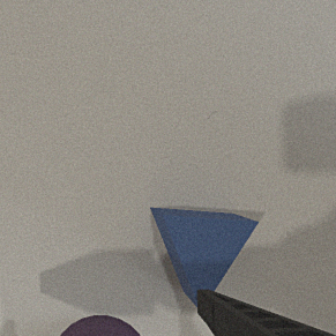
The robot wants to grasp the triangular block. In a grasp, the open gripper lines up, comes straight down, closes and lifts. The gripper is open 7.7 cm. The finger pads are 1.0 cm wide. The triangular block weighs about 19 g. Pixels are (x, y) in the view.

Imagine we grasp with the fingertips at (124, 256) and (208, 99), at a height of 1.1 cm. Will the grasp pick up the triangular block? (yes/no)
no
